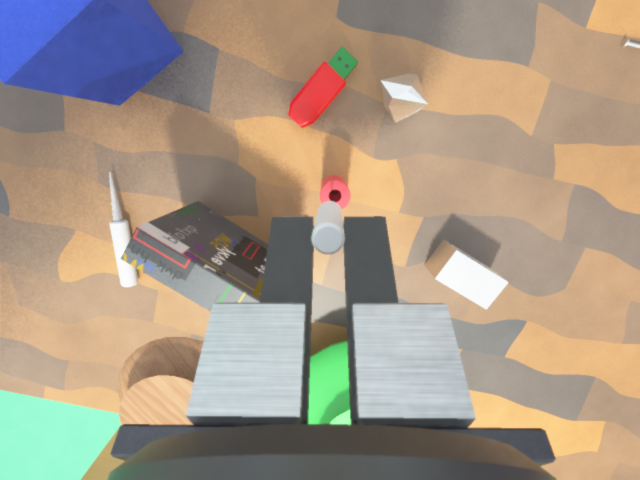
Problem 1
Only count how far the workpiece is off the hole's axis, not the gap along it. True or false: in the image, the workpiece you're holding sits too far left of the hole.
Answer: True
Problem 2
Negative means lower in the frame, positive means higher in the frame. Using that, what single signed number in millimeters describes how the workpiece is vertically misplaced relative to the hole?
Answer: -1.8 mm
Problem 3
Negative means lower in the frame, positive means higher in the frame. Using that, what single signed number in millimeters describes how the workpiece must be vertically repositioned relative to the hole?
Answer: +1.8 mm
